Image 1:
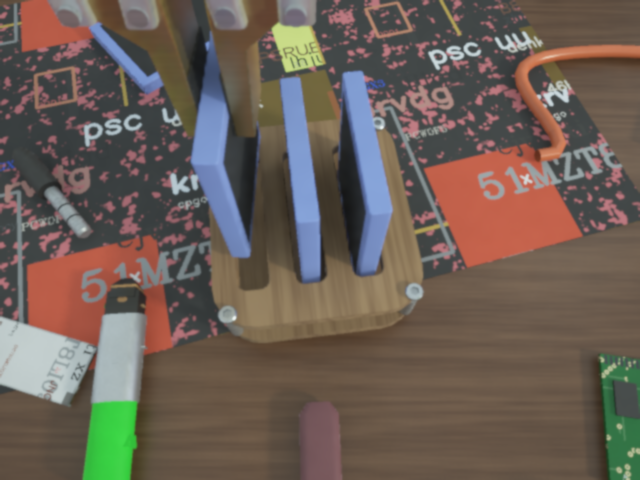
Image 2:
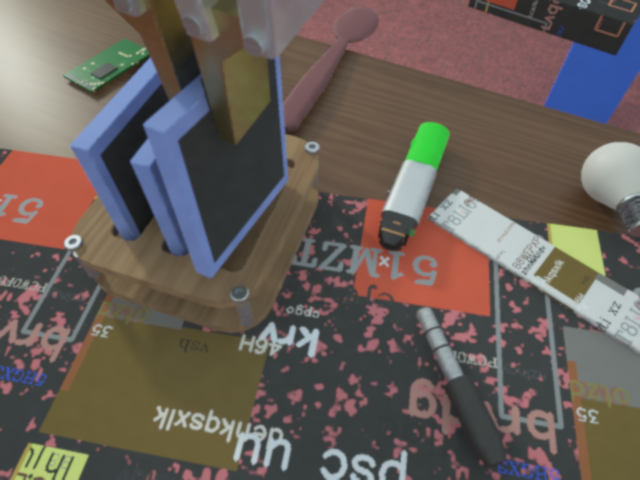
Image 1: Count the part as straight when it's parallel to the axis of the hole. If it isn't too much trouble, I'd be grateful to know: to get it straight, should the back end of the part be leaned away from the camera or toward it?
Away
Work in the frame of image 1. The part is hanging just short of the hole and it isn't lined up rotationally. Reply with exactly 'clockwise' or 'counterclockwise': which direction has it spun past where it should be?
clockwise
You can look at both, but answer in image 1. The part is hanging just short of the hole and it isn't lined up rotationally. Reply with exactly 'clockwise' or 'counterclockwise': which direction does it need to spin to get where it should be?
counterclockwise
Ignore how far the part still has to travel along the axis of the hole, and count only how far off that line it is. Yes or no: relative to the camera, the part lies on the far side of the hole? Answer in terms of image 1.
Yes
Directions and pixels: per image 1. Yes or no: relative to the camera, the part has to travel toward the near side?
Yes
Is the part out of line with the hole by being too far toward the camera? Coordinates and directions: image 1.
No
